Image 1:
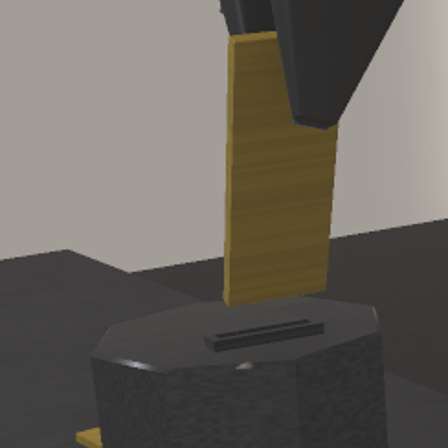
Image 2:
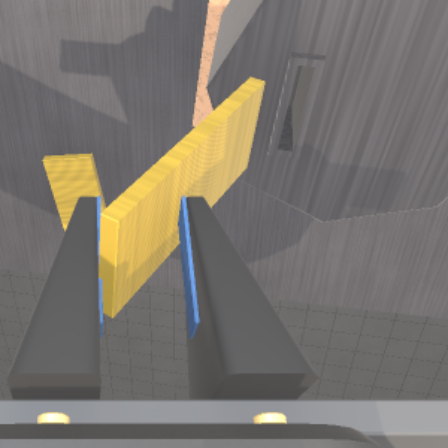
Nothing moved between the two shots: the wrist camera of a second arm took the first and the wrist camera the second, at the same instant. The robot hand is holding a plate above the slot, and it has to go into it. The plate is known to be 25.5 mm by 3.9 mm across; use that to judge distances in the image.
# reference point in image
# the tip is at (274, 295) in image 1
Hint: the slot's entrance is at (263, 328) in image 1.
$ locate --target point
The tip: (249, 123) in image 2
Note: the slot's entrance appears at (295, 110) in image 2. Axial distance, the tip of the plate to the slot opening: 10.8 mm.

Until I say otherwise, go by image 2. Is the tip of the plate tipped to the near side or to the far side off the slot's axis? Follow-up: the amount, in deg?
far side, 4 degrees
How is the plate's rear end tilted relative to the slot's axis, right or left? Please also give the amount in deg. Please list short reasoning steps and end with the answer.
Tip at (249, 123)
50 mm back along its center line: (149, 225)
If it were straight, that would be at (237, 253)
The difference has a component of 88.8 px left
At about 4.99 px/mm, that's 88.8 / 4.99 = 17.8 mm
Its rear end leans asin(17.8 / 50) = 21° that way, so its tip points right
=> left, 21 degrees
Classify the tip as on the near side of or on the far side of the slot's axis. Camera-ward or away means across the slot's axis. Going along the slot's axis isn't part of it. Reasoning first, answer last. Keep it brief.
Image 2: tip at (249, 123), slot at (295, 110)
Image 1: tip at (274, 295), slot at (263, 328)
Let g be the gap along the axis, d the offset away from image 2's camera, and s the offset to the right in image 2
s ≈ -11.5 mm
In image 2 it looks 2.6 mm out along the axis: 0.49 g + 0.87 d + 0.06 s = 2.6
In image 1 it looks 7.9 mm out along the axis: 0.97 g + 0.11 d + 0.2 s = 7.9
Solving: g = 10.8 mm, d = -2.3 mm
=> near side
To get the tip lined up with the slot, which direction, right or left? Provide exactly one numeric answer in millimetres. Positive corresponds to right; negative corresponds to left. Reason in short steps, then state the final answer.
Tip at (249, 123), slot at (295, 110)
Gap along the axis ≈ 10.8 mm
Pushed straight in, it lands at (250, 103)
Its miss has a component of 44.6 px left
Scale that way ≈ 3.88 px/mm
Offset = 44.6 / 3.88 = 11.5 mm
=> 11.5
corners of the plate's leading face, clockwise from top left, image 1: (223, 299), (319, 283), (325, 290), (228, 308)
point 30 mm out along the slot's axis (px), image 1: (253, 212)
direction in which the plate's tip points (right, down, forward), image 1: [-0.03, 0.80, 0.60]
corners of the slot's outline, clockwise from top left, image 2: (297, 65), (314, 67), (292, 151), (277, 149)
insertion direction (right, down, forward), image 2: [0.25, -0.62, 0.74]
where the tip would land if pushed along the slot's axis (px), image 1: (278, 337)
